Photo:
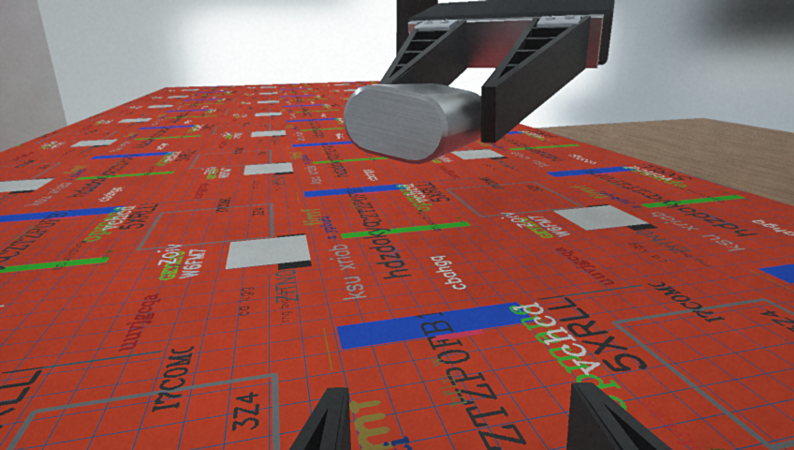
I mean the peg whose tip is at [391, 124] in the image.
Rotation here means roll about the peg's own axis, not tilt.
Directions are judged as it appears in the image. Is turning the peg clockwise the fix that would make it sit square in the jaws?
No

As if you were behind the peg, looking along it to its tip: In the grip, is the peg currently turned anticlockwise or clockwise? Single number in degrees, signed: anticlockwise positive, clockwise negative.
9

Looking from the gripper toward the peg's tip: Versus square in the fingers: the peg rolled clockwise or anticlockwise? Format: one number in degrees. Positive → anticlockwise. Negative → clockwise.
9
